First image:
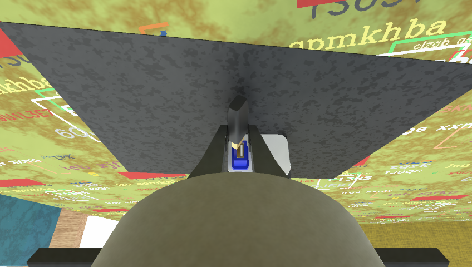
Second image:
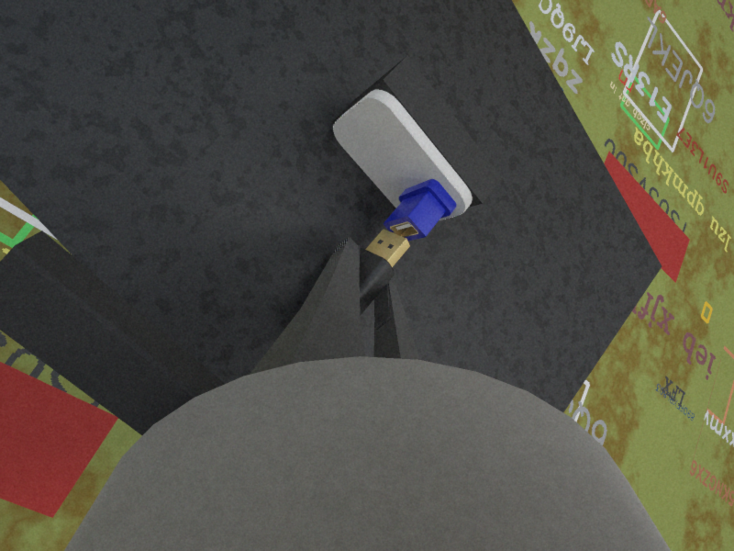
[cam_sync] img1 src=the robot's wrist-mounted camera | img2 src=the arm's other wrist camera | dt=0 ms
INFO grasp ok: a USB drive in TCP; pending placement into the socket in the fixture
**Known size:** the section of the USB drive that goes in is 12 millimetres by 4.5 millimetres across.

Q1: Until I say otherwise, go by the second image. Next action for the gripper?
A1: Swing the USB drive's tail end 5 degrees to the near side, pivoting on its leading end. Roll it 31 degrees counterclockwise, as seen from its tail end. Shift the USB drive 6 mm to the near side. Then push it straight in.

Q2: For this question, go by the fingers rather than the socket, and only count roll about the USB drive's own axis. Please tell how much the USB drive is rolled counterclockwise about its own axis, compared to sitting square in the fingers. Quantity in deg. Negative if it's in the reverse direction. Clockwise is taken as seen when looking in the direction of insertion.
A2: -31

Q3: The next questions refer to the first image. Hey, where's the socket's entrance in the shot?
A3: x=240, y=150

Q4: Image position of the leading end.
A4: x=238, y=142

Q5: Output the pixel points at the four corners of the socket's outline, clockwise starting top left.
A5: x=237, y=143, x=243, y=143, x=243, y=157, x=237, y=157

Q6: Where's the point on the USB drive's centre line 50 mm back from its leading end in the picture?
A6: x=237, y=102

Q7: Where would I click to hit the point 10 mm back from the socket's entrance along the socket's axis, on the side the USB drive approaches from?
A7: x=240, y=144

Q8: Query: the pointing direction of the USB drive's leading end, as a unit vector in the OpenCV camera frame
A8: [0.01, 0.55, 0.84]

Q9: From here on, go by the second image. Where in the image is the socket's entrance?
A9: x=403, y=230

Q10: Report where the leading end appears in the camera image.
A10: x=396, y=237

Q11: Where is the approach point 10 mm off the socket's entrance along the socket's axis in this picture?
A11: x=387, y=249

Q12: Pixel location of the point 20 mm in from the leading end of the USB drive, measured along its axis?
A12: x=363, y=276

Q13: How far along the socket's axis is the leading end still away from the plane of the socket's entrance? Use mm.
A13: 1 mm

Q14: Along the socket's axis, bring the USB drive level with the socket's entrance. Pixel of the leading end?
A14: x=397, y=235

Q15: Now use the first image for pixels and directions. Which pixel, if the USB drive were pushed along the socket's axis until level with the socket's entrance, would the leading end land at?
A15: x=238, y=143
